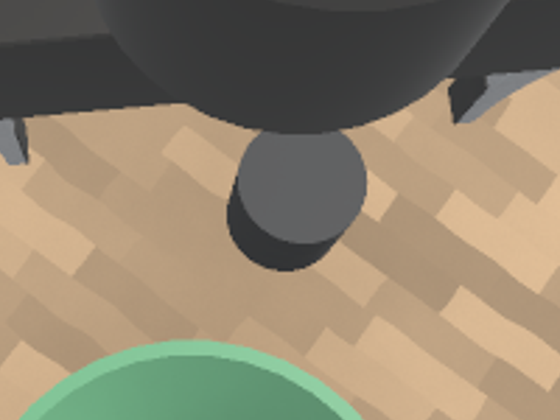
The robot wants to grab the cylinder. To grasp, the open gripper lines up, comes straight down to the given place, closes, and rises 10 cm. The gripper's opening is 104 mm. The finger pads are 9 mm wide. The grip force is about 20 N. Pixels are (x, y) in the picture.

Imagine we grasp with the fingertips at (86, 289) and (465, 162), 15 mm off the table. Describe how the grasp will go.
It's held firmly, and lifts cleanly.
